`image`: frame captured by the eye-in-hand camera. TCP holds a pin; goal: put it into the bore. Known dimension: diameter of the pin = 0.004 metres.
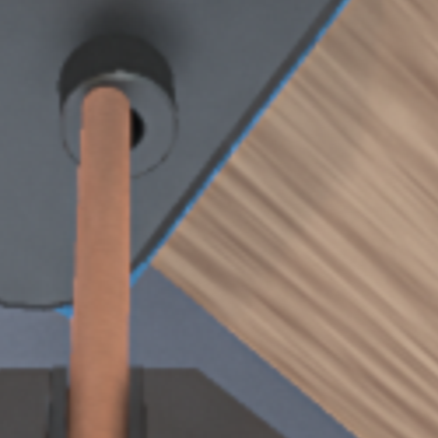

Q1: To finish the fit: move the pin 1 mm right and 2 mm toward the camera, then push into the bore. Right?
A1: No. That move goes the wrong way. Move the pin 1 mm right and 2 mm away from the camera. Then slide it straight in.

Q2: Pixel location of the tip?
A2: x=106, y=108

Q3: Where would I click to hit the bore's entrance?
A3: x=119, y=129

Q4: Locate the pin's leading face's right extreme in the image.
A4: x=129, y=108

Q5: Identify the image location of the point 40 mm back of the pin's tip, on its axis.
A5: x=99, y=363

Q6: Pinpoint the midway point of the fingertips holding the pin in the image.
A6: x=99, y=419

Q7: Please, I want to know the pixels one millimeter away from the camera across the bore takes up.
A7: 10.6

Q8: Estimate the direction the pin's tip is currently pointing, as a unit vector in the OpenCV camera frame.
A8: [-0.05, -0.60, 0.80]

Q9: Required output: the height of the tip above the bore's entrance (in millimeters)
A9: 0 mm

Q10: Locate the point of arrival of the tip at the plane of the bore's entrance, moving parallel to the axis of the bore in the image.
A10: x=106, y=106

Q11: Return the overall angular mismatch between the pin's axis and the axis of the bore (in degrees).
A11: 2°
